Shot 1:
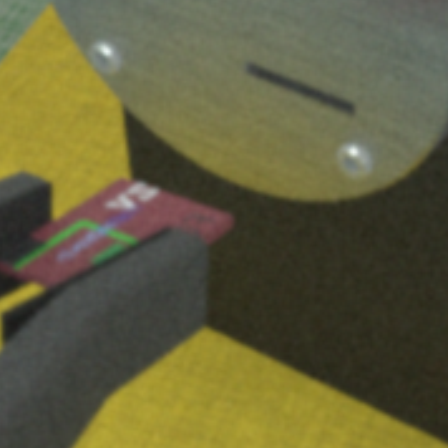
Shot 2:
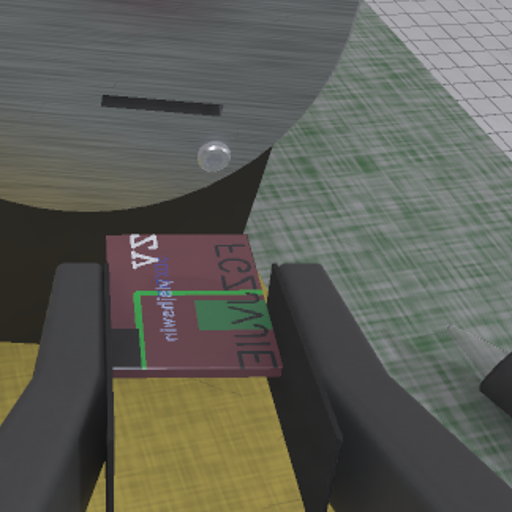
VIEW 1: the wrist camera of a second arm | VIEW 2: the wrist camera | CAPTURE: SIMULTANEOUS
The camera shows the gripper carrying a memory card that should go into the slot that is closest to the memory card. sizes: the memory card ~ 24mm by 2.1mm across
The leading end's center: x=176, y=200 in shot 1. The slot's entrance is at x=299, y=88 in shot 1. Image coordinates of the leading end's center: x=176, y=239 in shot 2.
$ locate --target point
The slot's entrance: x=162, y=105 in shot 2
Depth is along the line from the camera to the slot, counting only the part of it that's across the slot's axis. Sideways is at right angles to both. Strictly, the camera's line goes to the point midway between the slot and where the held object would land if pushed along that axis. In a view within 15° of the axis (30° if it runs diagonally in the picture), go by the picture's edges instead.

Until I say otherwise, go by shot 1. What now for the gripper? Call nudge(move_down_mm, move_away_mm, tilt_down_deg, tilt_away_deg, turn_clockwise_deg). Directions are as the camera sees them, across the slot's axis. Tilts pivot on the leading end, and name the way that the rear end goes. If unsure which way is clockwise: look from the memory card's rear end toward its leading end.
nudge(0.0, 0.0, 6, 7, 6)
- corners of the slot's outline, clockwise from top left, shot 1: x=245, y=60, x=355, y=104, x=355, y=116, x=245, y=72
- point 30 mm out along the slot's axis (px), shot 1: x=205, y=174
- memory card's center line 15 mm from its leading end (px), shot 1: x=121, y=239
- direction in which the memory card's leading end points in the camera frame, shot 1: [0.54, -0.49, 0.69]
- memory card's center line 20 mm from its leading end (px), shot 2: x=188, y=316
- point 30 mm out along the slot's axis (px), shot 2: x=172, y=205
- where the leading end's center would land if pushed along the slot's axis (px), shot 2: x=162, y=105
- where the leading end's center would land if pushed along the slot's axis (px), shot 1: x=299, y=88
